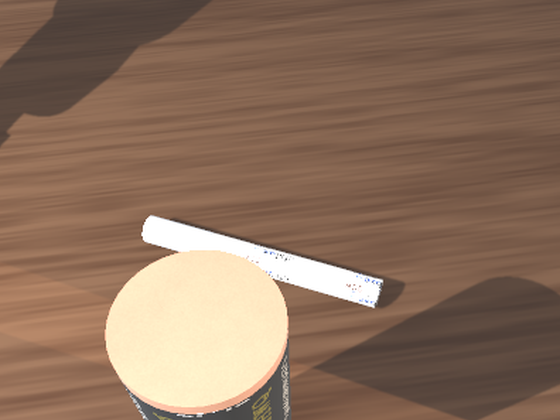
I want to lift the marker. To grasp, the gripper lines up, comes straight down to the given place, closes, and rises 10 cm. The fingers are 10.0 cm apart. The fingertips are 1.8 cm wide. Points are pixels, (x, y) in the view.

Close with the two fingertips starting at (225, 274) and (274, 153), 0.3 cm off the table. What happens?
It's held firmly, and lifts cleanly.
